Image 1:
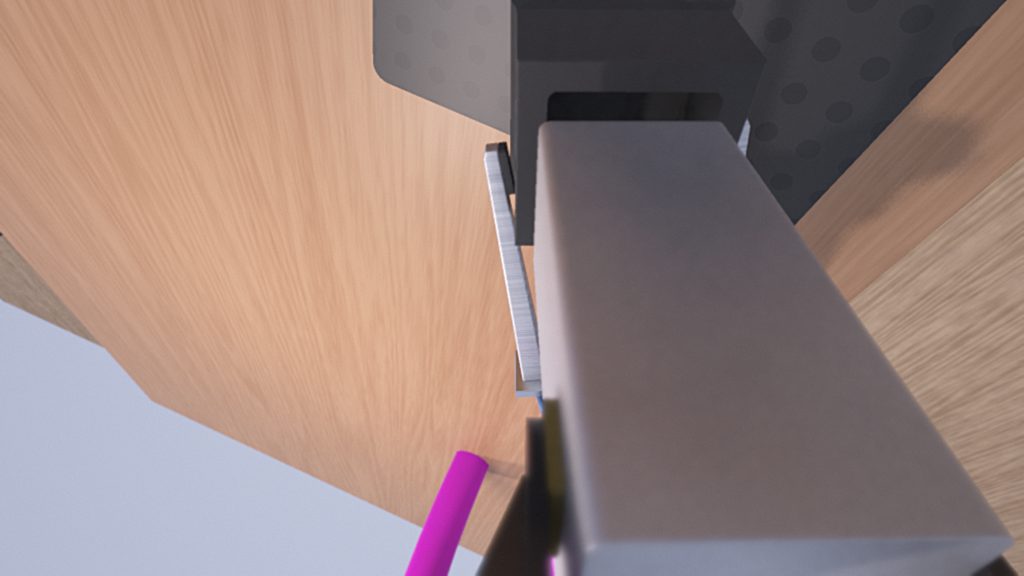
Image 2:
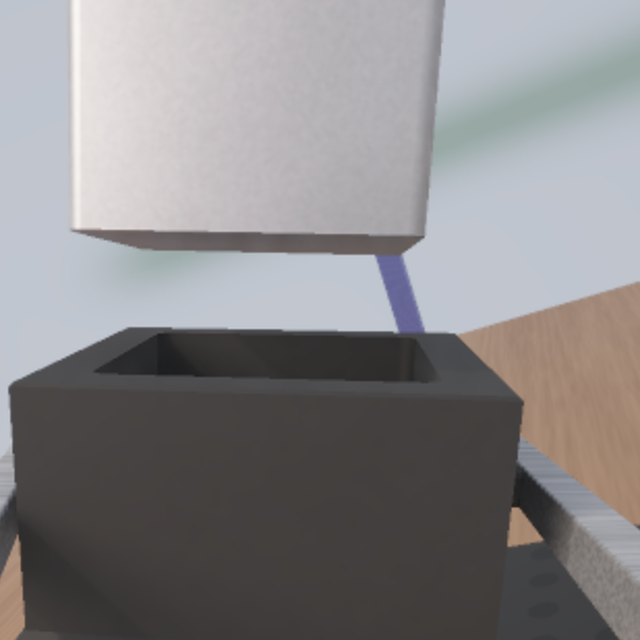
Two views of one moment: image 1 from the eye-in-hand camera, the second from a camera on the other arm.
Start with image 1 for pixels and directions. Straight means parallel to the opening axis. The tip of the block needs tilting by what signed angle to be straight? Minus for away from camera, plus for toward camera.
+4°
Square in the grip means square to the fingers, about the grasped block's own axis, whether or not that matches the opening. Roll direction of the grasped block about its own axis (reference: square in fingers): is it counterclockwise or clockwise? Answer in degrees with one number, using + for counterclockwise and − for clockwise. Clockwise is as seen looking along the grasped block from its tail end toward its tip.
0
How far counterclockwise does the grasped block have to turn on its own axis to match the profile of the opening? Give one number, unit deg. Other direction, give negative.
0
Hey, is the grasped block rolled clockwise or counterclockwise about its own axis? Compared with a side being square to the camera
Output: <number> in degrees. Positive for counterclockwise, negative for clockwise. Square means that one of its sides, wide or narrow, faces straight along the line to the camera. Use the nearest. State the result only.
-22
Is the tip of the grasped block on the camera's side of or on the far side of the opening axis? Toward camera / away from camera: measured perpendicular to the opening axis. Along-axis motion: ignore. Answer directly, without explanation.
Camera's side
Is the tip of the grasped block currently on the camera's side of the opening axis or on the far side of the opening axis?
Camera's side
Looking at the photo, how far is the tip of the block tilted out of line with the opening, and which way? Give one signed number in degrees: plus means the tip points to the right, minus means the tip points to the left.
-2°
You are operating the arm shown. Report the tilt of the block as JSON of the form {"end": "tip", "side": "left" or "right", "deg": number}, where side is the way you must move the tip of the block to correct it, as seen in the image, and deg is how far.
{"end": "tip", "side": "right", "deg": 2}
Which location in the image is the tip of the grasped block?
(619, 201)
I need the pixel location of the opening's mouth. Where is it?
(622, 167)
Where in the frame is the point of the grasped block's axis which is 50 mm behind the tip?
(672, 378)
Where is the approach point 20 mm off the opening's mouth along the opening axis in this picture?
(635, 220)
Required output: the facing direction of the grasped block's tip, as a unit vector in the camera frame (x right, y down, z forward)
[-0.01, -0.67, 0.75]
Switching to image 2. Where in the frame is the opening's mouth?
(274, 353)
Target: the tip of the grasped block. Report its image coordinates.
(257, 244)
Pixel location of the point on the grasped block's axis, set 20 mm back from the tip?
(264, 69)
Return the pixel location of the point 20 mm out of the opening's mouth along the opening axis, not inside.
(278, 187)
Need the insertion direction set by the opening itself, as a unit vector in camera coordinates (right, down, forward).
[0.00, 0.95, 0.31]
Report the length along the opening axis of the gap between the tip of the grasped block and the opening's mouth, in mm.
13 mm
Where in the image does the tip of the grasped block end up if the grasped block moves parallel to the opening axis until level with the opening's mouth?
(254, 352)
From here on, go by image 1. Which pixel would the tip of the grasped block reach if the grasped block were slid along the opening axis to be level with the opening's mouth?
(612, 167)
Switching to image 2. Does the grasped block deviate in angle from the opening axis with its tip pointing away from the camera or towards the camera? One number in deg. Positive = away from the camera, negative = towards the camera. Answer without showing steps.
-5
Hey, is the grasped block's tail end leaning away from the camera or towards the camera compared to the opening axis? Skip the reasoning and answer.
Away
